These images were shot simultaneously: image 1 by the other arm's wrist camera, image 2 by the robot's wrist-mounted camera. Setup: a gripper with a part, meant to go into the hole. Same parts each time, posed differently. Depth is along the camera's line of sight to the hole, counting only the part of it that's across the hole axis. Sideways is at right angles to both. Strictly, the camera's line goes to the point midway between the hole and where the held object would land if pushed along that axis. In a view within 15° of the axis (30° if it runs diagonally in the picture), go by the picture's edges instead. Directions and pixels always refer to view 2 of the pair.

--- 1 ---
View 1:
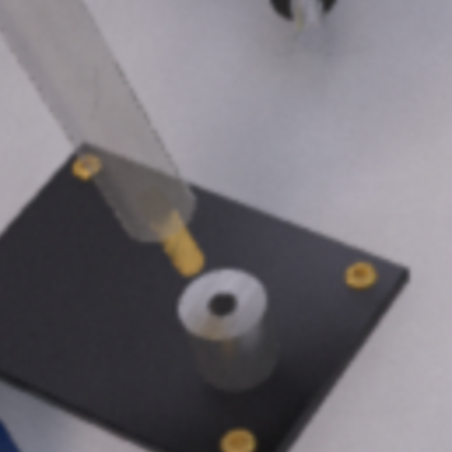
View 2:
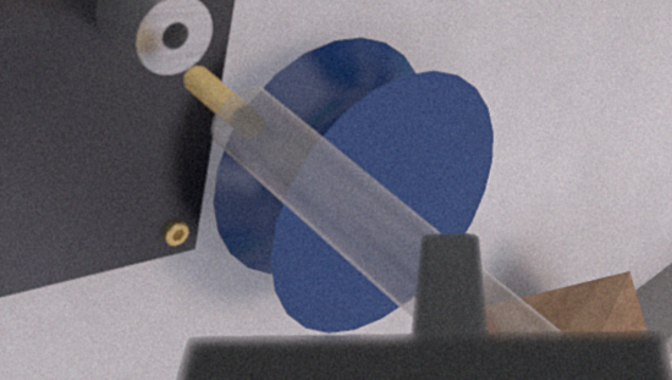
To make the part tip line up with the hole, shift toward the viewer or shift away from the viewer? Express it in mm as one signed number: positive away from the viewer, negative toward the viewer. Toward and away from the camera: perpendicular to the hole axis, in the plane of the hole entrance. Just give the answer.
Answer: -2.1
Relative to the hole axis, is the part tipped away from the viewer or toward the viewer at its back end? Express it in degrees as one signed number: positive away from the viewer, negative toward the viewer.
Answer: 10
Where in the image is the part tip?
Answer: (192, 75)
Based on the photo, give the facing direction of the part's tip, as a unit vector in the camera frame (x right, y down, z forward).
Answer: [-0.72, -0.51, 0.47]

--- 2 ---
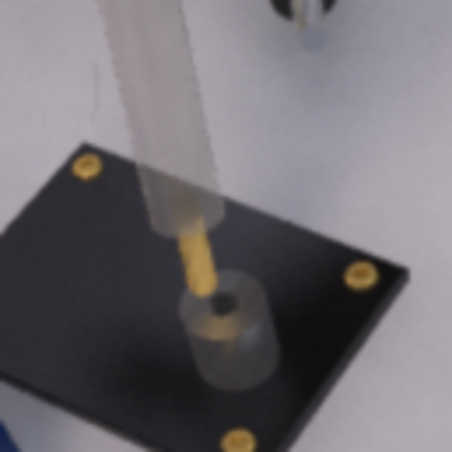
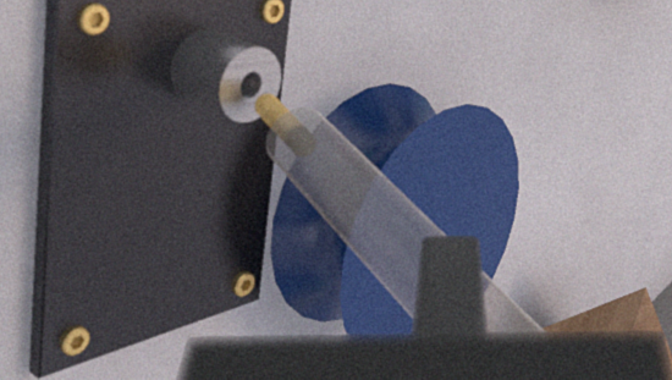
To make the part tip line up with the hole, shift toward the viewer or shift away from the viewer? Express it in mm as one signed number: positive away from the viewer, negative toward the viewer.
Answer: -1.4
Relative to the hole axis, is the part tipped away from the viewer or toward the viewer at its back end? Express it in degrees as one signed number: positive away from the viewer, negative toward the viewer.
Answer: -10
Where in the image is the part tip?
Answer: (263, 102)
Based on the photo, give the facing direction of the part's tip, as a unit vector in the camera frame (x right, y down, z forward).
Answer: [-0.57, -0.44, 0.70]

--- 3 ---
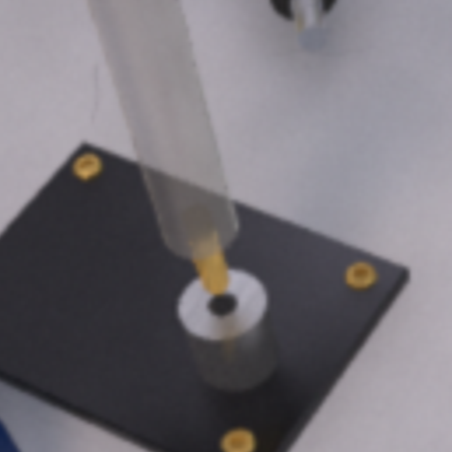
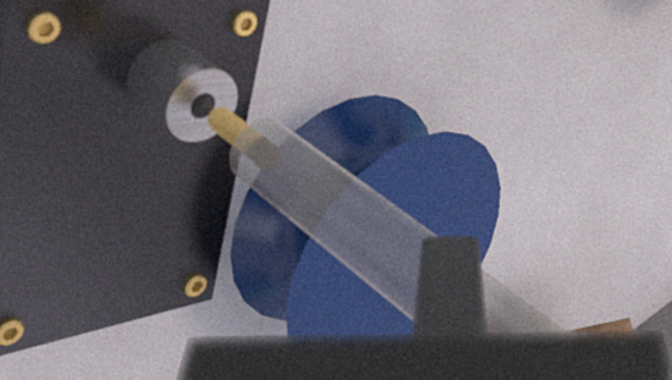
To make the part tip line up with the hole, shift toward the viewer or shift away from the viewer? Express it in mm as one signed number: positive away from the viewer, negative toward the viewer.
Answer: 0.0
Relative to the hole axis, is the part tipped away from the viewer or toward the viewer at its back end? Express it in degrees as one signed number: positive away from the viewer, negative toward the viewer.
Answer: 0
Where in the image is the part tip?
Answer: (216, 116)
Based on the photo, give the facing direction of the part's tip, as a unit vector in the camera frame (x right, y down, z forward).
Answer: [-0.69, -0.39, 0.61]

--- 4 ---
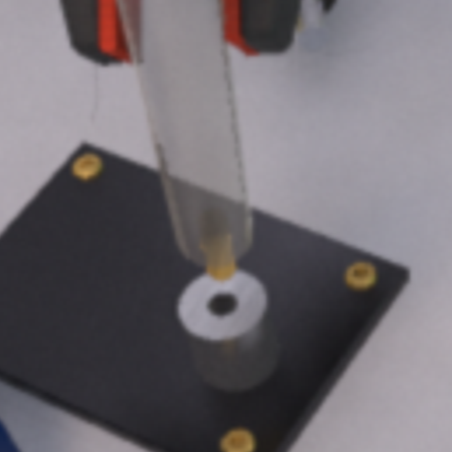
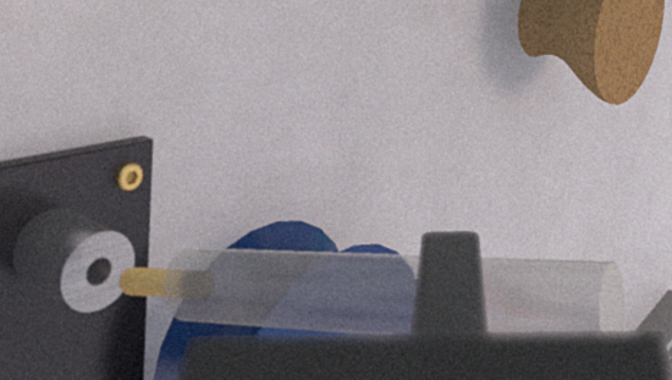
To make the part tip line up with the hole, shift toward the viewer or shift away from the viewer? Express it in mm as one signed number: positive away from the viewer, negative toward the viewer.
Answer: 1.2
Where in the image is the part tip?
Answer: (126, 280)
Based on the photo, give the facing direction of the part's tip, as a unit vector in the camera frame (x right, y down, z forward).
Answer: [-0.90, 0.05, 0.44]

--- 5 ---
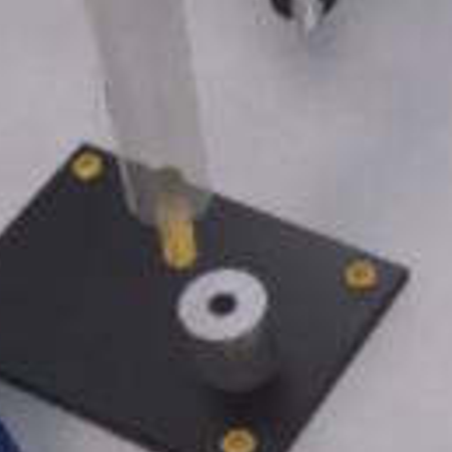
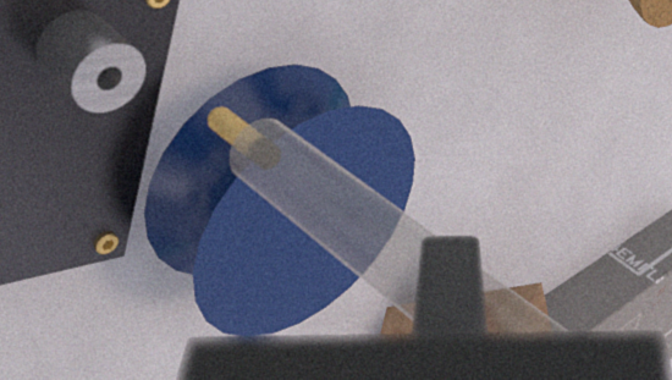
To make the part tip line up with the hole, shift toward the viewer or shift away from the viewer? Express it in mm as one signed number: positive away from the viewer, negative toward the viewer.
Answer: -3.8
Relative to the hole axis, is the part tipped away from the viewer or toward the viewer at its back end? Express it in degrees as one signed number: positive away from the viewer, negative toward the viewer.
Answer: -5
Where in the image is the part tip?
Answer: (216, 116)
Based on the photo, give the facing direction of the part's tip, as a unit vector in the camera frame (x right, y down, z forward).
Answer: [-0.69, -0.39, 0.61]
